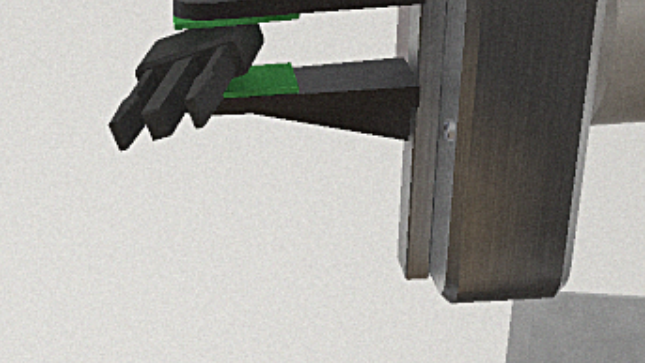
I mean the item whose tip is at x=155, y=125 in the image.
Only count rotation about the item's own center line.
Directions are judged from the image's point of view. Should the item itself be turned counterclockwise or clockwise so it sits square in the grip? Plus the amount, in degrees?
Clockwise, 18 degrees

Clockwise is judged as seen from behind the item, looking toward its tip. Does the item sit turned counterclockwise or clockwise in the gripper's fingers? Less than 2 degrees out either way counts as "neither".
Clockwise

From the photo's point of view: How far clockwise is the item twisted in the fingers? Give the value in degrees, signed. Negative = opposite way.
-18
